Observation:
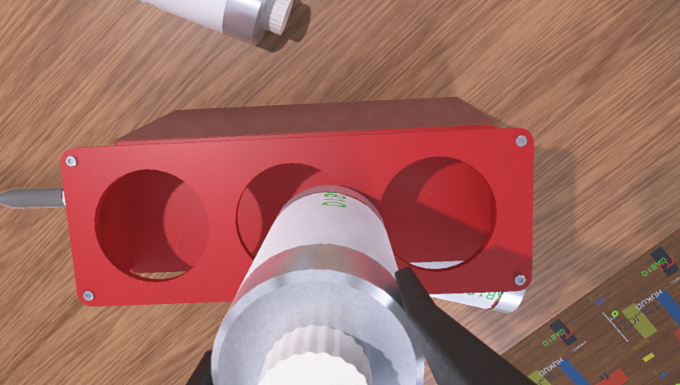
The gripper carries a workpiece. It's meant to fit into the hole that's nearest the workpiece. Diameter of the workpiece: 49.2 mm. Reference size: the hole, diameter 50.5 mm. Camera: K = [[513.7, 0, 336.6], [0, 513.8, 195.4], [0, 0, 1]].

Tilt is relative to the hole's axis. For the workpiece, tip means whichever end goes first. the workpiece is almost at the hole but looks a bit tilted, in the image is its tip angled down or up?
its tip is angled up.
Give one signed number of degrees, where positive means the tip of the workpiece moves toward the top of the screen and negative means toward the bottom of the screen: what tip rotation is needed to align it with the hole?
-2
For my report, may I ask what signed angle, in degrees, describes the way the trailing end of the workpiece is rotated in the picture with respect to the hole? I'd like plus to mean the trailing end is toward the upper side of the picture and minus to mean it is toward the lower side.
-2°
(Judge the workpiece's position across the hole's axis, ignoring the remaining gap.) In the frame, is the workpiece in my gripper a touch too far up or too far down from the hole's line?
down
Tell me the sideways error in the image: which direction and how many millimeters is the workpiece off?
Right, 16 mm
